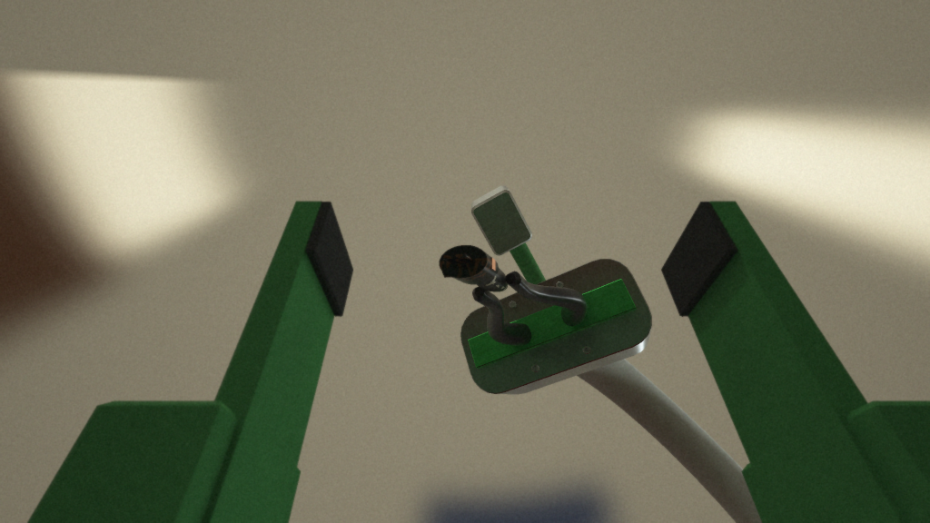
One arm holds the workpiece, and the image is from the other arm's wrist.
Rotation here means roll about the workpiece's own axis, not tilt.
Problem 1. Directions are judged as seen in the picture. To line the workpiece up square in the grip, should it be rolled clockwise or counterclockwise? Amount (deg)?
20° counterclockwise
